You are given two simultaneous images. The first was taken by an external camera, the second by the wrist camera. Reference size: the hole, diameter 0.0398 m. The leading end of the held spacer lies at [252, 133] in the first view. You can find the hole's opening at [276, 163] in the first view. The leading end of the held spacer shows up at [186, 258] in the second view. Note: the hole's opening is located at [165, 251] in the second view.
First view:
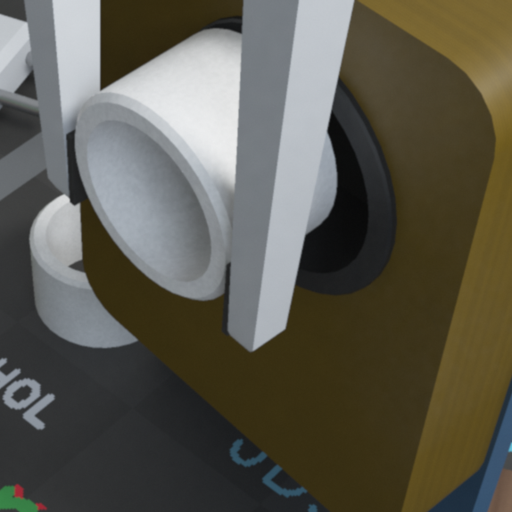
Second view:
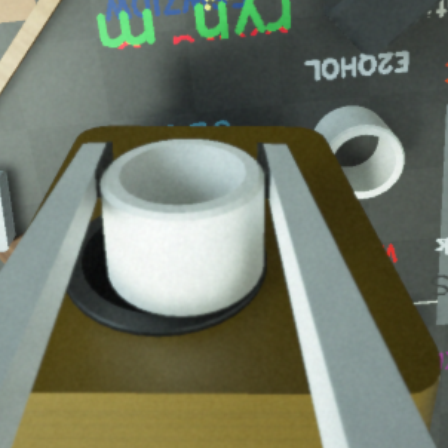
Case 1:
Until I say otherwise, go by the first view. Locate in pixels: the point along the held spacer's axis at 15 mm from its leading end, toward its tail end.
[183, 178]

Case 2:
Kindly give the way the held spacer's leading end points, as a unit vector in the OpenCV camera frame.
[0.74, -0.53, 0.42]

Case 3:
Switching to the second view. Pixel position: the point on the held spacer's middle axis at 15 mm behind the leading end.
[183, 201]

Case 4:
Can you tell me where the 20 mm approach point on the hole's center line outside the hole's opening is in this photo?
[164, 177]

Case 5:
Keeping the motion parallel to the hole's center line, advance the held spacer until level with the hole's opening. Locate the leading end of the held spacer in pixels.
[186, 261]

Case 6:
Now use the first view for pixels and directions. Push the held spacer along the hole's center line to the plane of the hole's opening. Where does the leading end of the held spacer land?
[256, 131]

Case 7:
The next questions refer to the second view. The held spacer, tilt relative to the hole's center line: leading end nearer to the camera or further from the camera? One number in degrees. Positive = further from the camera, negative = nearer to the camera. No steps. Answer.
-1

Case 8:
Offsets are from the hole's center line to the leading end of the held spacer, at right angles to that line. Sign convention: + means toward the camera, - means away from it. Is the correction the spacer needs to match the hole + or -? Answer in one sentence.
The correction is -.

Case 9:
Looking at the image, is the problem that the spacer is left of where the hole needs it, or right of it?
It's right of it.

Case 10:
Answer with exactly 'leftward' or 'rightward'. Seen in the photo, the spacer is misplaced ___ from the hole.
rightward
